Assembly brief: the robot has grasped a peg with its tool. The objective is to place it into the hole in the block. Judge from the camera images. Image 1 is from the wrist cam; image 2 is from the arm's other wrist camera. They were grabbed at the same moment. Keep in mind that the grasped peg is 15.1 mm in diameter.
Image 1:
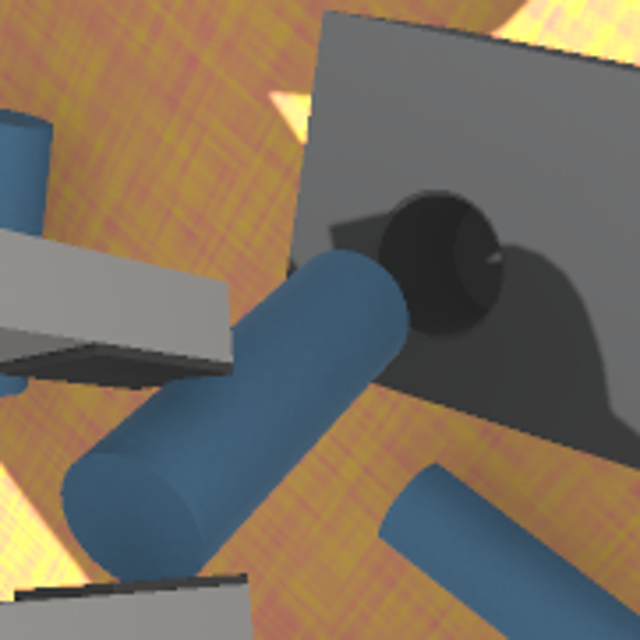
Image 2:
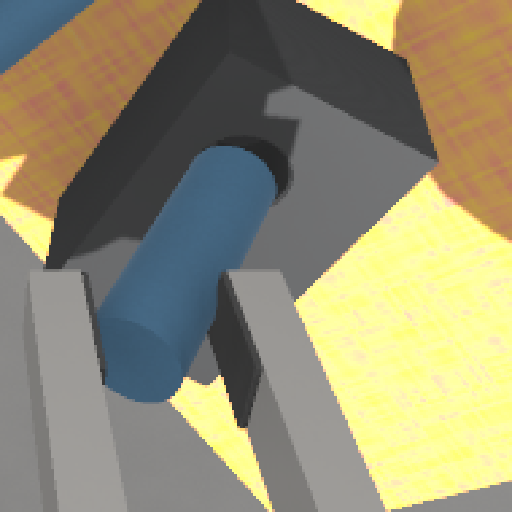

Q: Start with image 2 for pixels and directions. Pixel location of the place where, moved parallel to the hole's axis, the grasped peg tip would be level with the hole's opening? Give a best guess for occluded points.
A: (231, 146)

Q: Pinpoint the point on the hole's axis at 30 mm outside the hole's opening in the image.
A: (245, 283)

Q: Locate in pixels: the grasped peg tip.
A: (231, 182)

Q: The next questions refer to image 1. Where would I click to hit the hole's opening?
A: (435, 267)

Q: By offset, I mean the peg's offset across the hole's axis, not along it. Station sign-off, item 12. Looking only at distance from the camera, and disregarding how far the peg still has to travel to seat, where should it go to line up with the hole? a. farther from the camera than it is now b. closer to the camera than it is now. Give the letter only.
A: b

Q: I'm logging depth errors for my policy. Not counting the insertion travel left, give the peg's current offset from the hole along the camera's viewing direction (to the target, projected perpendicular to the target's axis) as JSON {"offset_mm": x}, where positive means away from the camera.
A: {"offset_mm": 6.4}

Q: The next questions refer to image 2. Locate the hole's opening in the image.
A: (241, 175)

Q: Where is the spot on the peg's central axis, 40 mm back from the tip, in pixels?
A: (150, 325)

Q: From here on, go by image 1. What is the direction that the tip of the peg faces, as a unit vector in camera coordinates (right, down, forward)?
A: [0.41, -0.58, 0.71]

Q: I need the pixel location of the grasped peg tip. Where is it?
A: (349, 311)

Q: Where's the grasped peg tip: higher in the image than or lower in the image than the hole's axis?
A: lower

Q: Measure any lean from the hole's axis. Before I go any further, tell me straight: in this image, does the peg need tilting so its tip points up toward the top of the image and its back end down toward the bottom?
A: No

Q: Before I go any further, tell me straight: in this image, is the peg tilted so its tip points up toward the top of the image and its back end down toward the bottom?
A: Yes

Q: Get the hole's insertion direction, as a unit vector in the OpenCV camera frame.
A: [0.49, -0.31, 0.82]

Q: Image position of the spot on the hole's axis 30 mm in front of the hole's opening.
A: (304, 292)

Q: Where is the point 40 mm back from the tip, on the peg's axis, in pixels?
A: (175, 481)

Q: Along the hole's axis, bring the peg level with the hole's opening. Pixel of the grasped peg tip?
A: (396, 300)

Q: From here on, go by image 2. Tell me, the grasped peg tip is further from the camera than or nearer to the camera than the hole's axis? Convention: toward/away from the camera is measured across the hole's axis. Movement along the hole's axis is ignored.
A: nearer

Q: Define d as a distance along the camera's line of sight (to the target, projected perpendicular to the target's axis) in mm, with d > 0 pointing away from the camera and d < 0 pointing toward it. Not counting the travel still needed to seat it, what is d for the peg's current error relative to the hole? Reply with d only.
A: -6.8
